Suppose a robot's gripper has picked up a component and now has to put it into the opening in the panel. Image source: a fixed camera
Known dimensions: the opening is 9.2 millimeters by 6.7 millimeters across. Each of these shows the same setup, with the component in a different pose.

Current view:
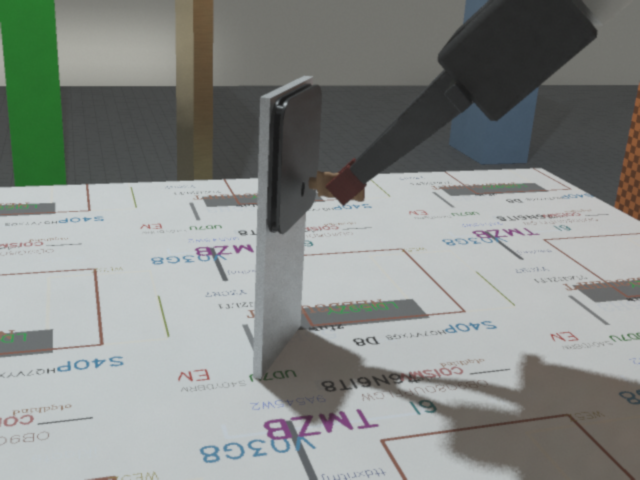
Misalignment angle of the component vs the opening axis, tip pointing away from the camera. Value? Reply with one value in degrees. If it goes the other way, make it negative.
-3.3

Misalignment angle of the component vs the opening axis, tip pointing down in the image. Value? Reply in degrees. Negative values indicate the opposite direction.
1.1

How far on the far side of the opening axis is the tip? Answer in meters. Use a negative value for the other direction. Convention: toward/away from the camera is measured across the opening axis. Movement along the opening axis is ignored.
0.0012

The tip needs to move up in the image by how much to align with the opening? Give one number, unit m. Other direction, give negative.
-0.0042
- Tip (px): [309, 182]
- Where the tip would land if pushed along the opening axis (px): [304, 182]
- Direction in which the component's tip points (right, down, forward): [-0.97, -0.14, 0.20]

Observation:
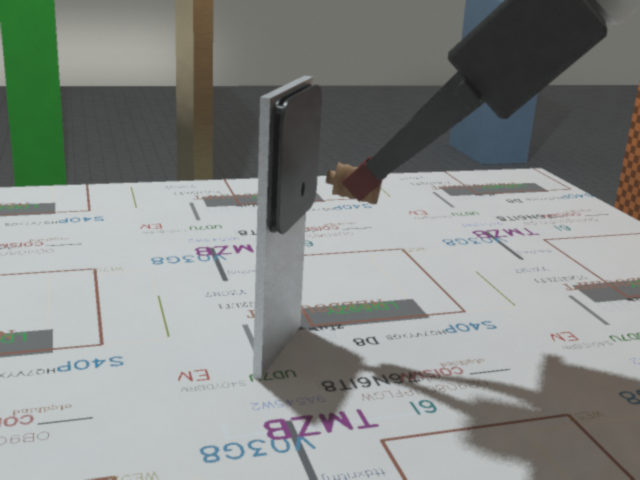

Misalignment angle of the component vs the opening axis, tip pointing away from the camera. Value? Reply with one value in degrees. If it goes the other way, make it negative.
-2.4

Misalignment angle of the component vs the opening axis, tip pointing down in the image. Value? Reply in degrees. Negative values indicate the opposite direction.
-5.3

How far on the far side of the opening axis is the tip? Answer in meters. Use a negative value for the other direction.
0.0090

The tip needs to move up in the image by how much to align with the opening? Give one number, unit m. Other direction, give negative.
-0.0092
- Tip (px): [327, 176]
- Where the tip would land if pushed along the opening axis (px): [309, 174]
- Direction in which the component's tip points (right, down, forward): [-0.95, -0.25, 0.21]

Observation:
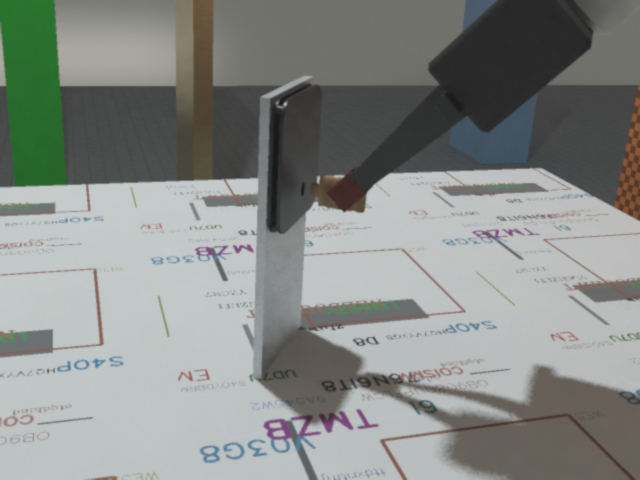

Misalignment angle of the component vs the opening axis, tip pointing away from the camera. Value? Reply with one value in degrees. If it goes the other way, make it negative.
1.3

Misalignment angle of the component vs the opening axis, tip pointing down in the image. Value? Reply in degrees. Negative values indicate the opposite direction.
-0.3

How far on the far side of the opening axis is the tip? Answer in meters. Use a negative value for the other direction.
-0.0012

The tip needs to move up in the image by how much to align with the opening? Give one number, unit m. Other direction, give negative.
-0.0007
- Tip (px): [311, 189]
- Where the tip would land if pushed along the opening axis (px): [302, 187]
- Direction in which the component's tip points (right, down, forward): [-0.95, -0.16, 0.28]

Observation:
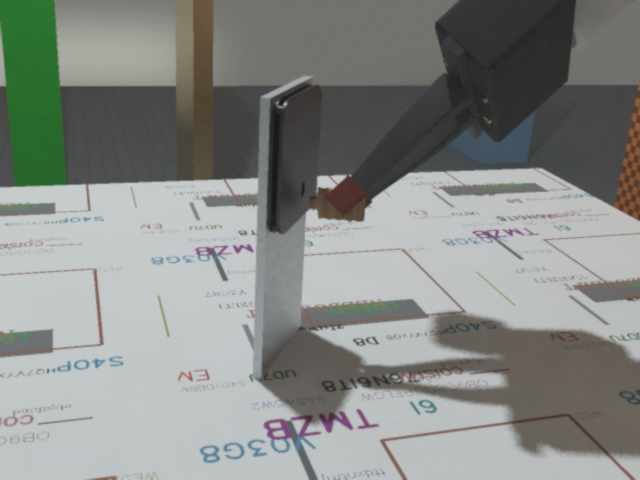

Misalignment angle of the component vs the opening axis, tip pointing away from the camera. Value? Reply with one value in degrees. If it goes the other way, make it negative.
0.8

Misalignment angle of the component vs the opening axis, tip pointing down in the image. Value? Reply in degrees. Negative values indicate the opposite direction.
4.5

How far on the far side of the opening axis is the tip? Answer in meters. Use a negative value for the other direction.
0.0041

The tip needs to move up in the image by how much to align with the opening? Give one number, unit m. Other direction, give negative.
0.0070
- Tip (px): [310, 202]
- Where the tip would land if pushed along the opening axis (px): [303, 201]
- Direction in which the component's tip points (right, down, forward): [-0.96, -0.08, 0.27]

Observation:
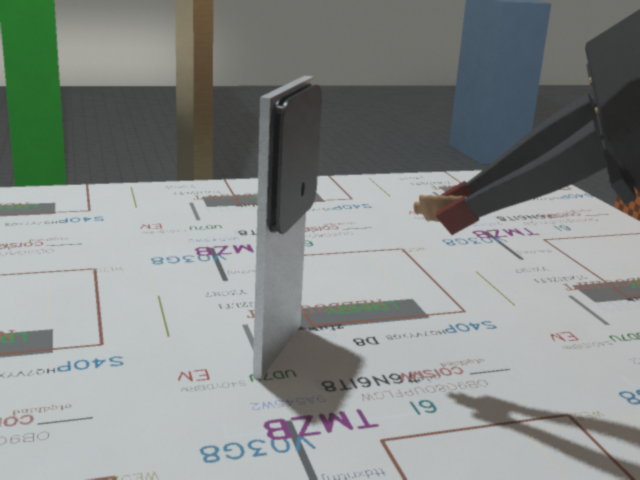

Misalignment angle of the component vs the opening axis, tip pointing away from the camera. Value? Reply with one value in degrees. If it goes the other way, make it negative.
16.8

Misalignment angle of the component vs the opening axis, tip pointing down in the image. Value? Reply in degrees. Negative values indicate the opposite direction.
5.2

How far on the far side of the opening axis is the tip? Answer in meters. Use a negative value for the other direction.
0.0015

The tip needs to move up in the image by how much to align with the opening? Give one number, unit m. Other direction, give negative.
0.0010
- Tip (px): [415, 207]
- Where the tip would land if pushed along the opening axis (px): [303, 190]
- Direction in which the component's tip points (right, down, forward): [-0.85, -0.07, 0.53]

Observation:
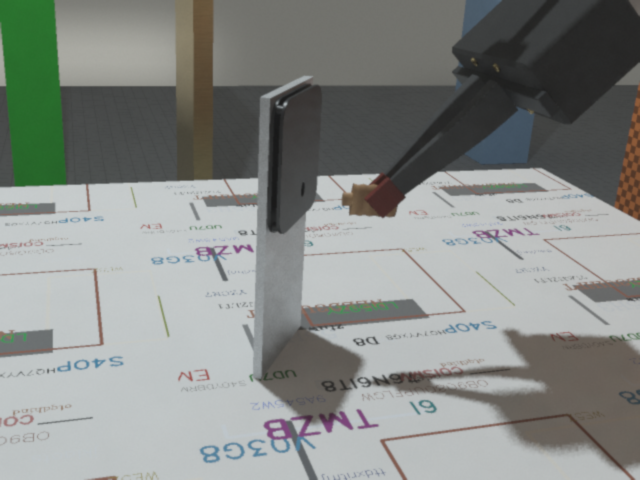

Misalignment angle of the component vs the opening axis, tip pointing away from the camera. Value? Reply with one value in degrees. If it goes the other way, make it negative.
-26.1

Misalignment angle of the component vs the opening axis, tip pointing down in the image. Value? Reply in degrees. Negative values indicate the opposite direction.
5.2

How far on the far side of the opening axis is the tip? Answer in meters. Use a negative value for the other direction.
-0.0033

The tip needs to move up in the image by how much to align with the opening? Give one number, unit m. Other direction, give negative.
0.0023
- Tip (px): [342, 199]
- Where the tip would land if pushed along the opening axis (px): [300, 192]
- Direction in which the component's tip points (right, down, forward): [-0.98, -0.04, -0.19]

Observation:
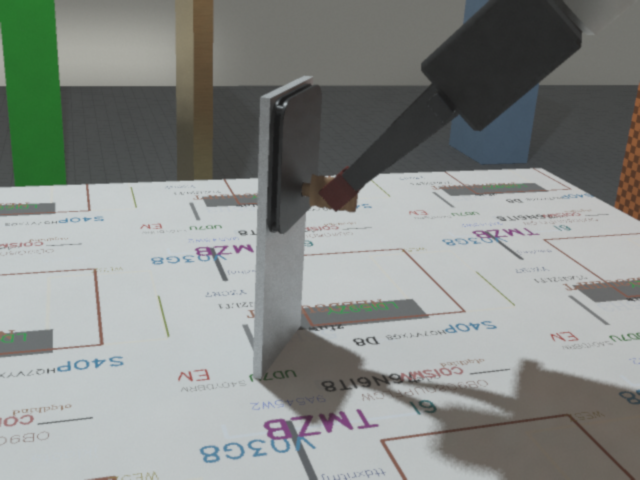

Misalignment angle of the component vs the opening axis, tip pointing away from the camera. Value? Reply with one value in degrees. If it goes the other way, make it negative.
0.0

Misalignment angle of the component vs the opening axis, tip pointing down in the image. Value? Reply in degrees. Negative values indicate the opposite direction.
0.0

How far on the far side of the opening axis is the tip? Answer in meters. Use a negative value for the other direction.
0.0000

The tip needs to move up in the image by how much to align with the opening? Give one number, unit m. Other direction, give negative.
0.0000
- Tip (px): [303, 189]
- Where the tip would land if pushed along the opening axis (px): [302, 189]
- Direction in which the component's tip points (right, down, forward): [-0.95, -0.16, 0.26]

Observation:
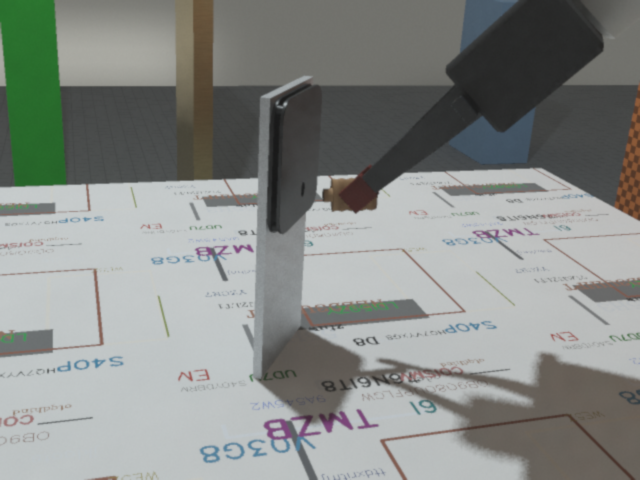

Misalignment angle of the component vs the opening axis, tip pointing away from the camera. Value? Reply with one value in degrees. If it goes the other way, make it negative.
-31.1

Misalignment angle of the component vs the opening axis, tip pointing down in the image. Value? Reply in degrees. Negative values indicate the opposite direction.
9.9

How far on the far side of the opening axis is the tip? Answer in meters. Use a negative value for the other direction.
0.0005

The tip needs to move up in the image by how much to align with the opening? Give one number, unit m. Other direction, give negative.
0.0019
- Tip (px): [323, 195]
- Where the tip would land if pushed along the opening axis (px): [302, 192]
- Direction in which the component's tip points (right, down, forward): [-0.96, 0.05, -0.26]
